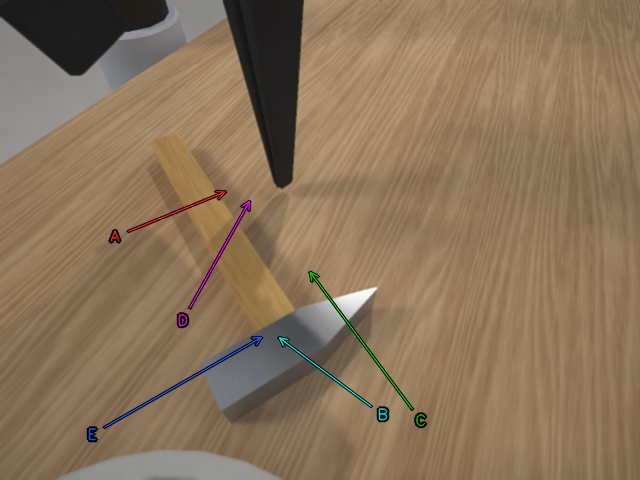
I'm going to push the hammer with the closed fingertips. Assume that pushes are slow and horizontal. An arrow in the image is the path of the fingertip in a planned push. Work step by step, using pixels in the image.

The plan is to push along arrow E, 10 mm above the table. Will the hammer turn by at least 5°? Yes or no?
Center of mass: [275, 332]
Path: [104, 427] to [261, 337]
Looking along the push, its line passes 1 mm left of the center of mass.
That leaves almost no lever to turn it.
Answer: No
